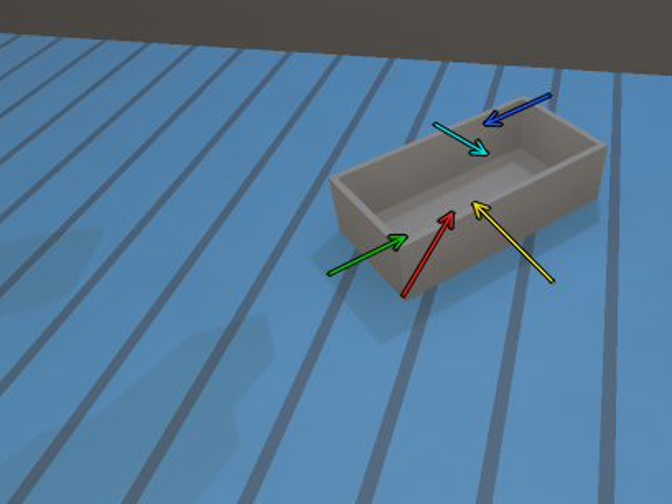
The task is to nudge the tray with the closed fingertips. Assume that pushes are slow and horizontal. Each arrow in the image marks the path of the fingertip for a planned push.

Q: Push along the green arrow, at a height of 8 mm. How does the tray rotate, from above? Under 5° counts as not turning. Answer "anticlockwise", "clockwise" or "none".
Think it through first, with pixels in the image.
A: The push goes from [329, 273] to [404, 237].
In the image, it goes mostly right.
The center of mass is at [470, 195]. Projected to the push's height, it's at [470, 204].
The push's line passes through the center of mass.
Pushing right, through the center of mass, slides it with almost no turn.
Answer: none
